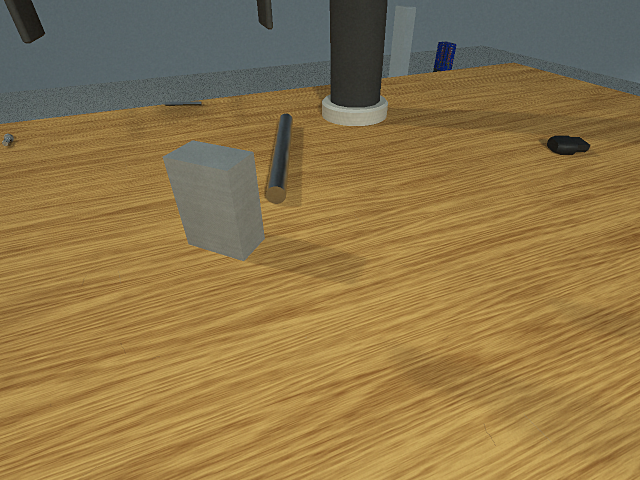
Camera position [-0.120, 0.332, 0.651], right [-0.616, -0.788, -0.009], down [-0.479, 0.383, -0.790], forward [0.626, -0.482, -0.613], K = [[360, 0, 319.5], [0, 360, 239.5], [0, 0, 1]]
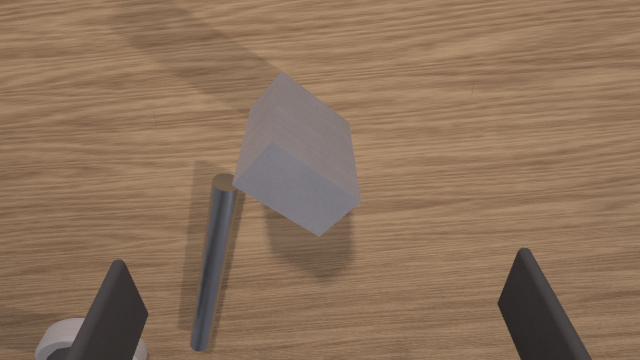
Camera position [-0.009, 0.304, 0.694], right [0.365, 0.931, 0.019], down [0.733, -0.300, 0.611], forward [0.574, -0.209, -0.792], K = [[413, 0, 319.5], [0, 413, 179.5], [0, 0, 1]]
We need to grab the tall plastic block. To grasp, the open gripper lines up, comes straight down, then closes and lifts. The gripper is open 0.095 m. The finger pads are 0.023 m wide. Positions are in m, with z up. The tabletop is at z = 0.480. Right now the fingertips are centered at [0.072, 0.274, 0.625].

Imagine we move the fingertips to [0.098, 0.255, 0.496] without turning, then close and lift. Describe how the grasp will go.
It's held firmly, and lifts cleanly.
